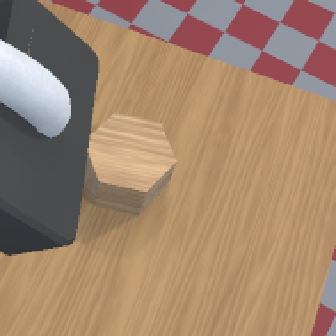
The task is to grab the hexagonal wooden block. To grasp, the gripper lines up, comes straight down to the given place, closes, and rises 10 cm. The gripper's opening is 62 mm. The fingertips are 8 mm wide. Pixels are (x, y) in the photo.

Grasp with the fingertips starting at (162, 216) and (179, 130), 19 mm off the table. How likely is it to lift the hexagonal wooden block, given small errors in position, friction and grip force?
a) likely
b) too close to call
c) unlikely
c
